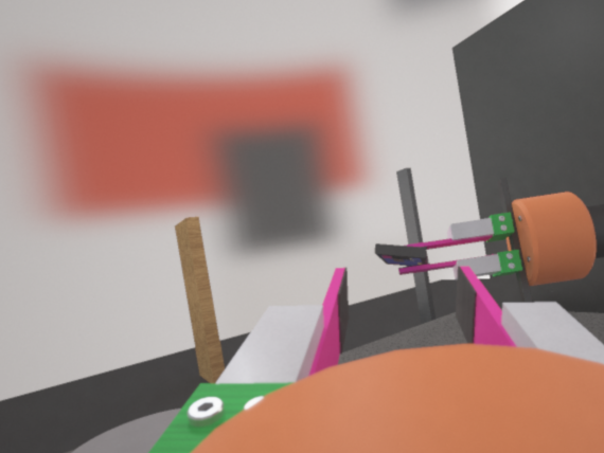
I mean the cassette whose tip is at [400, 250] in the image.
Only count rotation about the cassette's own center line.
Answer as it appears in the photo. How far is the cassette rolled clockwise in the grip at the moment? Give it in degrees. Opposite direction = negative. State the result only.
14
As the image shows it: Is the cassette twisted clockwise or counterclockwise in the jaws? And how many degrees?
clockwise, 14°
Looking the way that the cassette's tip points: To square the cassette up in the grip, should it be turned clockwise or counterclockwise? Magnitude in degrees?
clockwise, 14°
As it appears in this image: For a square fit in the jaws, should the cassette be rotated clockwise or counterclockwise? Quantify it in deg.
counterclockwise, 14°
